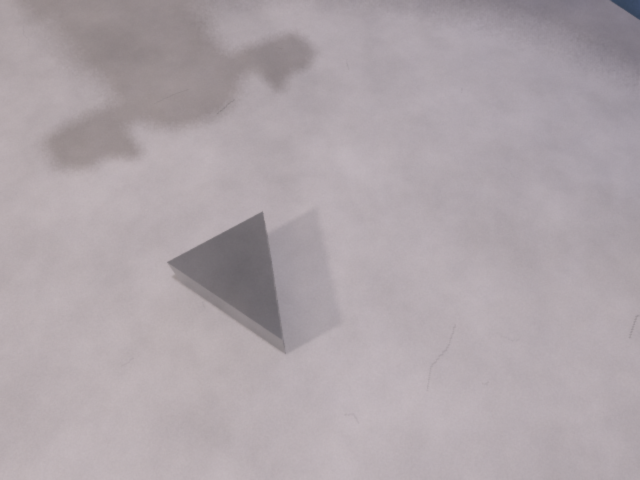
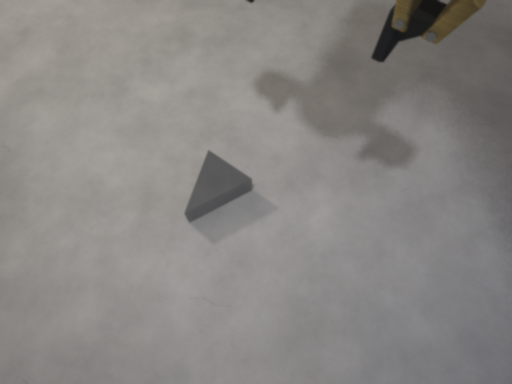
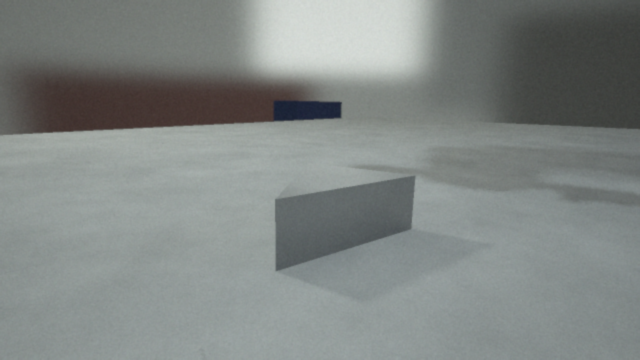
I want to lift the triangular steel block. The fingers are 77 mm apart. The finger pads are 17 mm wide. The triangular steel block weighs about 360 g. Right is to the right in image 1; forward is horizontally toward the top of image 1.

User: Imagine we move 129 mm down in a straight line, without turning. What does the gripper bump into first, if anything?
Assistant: Nothing
